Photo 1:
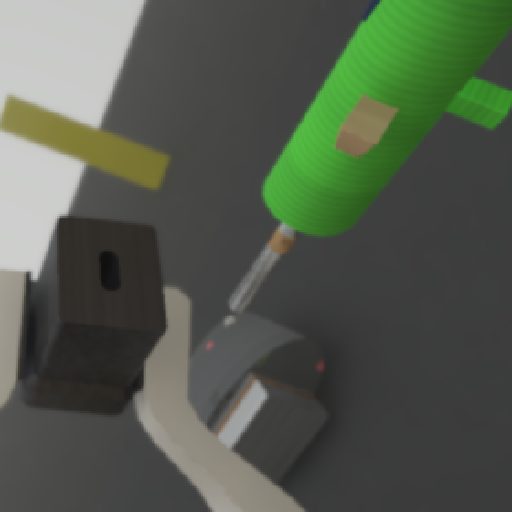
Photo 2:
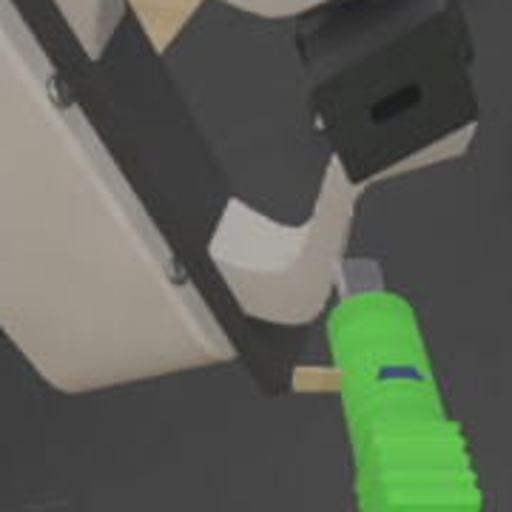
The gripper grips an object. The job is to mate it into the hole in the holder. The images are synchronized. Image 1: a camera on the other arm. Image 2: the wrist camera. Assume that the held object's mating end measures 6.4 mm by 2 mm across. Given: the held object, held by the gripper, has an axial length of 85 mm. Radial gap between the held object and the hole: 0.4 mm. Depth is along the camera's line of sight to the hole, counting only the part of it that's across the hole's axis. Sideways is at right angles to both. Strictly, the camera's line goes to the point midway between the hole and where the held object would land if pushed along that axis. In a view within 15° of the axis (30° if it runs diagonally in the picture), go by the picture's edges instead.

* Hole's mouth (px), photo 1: (109, 270)
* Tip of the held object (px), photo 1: (243, 295)
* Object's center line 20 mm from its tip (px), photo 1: (346, 149)
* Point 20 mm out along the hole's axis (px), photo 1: (161, 159)
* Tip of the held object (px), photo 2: (355, 265)
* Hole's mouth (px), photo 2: (395, 104)
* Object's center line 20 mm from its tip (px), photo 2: (376, 348)
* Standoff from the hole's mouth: 12.0 mm
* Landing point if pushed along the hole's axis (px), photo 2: (349, 218)
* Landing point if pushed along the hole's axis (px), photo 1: (200, 350)
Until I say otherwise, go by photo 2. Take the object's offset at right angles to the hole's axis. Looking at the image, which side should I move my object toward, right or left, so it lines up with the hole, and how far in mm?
Right, 8.6 mm
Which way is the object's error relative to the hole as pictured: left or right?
Left
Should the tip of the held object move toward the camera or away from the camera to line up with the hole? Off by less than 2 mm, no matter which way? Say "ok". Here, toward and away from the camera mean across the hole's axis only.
Toward
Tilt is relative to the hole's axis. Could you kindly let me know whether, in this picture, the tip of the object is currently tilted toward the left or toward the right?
The tip is tilted toward the left.
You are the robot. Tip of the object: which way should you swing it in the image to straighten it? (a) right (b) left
a
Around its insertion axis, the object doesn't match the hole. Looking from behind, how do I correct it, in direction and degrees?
Counter-clockwise by 33°
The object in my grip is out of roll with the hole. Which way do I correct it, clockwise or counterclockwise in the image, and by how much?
Counterclockwise, by 33°.
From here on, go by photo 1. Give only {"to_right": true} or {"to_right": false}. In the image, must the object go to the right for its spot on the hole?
{"to_right": false}
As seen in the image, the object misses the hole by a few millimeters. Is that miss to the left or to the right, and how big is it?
To the right, 15.8 mm
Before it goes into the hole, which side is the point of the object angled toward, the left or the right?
It's angled toward the right.
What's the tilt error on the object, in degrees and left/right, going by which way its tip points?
2° right
